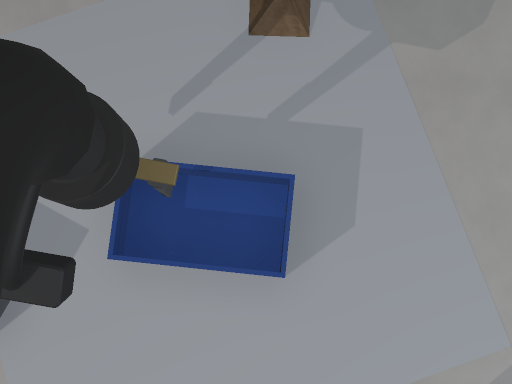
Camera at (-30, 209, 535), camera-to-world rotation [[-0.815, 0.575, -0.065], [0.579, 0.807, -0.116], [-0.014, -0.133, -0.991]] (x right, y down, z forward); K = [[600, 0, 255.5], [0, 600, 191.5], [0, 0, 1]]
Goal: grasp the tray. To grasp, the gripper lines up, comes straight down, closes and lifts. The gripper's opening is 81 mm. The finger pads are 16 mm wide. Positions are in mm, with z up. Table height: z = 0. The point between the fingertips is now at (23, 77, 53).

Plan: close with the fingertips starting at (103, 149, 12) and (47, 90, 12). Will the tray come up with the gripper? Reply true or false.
false
